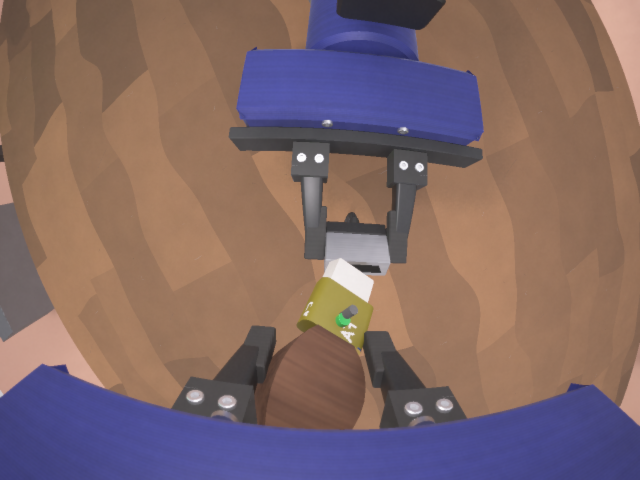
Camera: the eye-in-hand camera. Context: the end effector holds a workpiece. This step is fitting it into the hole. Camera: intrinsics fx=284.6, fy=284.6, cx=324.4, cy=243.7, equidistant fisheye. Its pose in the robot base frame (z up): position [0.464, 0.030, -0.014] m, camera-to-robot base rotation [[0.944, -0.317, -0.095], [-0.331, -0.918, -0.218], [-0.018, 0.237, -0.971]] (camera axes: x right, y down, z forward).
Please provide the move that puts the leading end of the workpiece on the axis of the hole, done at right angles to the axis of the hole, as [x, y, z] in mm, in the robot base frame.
[0.7, -2.7, -1.8]
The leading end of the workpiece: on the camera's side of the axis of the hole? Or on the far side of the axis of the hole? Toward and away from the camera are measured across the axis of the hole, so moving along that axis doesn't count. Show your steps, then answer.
Leading end at [354, 272], hole at [356, 268]
Gap along the axis ≈ 3.9 mm
Pushed straight in, it lands at [353, 264]
Its miss has a component of 3.8 px towards the camera
Scale that way ≈ 1.23 px/mm
Offset = 3.8 / 1.23 = 3.1 mm
Final answer: camera's side
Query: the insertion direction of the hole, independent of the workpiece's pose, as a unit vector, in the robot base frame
[0.21, 0.58, -0.79]
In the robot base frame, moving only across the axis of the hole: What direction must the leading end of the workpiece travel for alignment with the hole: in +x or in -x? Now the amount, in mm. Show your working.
Move right ≈ 1.2 mm, along [0.96, -0.26, 0.07]
Move away from the camera ≈ 3.1 mm, along [-0.16, -0.78, -0.61]
x: 1.2 × 0.96 + 3.1 × -0.16 = 0.7 mm
Final answer: 0.7 mm +x
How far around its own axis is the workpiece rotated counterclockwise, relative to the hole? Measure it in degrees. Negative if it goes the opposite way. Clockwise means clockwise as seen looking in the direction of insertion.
-26
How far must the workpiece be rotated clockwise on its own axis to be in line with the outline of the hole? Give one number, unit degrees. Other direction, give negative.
-26
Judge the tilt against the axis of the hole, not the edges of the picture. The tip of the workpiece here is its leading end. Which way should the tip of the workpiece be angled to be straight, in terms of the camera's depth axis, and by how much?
Toward the camera, 12°
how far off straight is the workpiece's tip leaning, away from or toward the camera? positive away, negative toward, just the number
+12°
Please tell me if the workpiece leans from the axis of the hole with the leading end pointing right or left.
right
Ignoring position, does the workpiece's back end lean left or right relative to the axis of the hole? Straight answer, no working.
left
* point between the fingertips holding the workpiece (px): [319, 338]
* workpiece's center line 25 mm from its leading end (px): [337, 316]
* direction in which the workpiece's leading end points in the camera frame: [0.32, -0.62, 0.72]
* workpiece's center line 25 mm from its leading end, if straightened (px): [356, 325]
